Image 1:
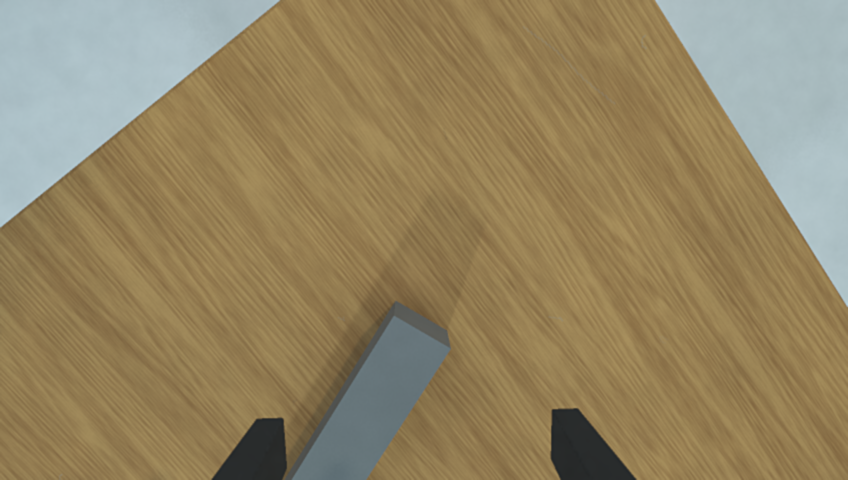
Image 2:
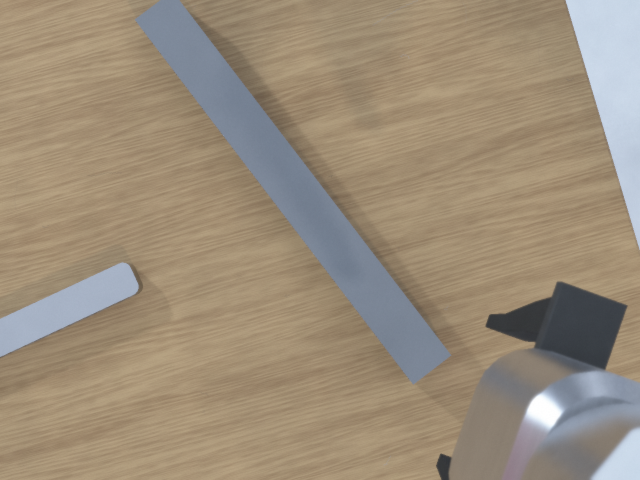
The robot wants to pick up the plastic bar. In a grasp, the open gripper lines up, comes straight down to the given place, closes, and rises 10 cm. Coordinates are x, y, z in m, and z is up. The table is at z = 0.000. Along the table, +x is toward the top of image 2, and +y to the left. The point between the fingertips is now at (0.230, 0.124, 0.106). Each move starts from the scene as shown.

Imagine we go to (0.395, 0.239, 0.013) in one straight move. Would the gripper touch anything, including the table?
Yes.

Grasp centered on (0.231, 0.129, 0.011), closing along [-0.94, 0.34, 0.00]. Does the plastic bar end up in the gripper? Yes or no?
No

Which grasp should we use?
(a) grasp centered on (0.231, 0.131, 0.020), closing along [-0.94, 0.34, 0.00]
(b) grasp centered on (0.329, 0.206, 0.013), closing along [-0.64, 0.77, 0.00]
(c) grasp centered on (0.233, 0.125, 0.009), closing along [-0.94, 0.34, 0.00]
(b)

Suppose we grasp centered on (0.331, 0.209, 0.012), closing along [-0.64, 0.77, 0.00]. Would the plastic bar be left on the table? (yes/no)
no

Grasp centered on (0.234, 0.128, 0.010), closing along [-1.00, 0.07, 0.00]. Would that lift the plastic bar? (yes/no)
no

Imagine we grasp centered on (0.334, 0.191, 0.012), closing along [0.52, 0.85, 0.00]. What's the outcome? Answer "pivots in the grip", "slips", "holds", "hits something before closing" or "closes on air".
hits something before closing

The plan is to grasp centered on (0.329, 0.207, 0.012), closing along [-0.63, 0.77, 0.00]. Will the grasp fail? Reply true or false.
false

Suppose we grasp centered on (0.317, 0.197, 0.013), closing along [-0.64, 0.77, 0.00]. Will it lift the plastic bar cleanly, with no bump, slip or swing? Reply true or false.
true

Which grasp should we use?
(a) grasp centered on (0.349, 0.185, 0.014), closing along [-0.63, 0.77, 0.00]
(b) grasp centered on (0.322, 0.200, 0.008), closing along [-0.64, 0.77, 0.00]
(b)

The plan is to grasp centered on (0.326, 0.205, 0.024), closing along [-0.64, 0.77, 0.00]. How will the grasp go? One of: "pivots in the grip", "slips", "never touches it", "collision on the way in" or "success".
never touches it

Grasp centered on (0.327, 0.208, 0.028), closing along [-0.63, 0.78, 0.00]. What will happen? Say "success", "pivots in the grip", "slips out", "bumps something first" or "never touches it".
never touches it
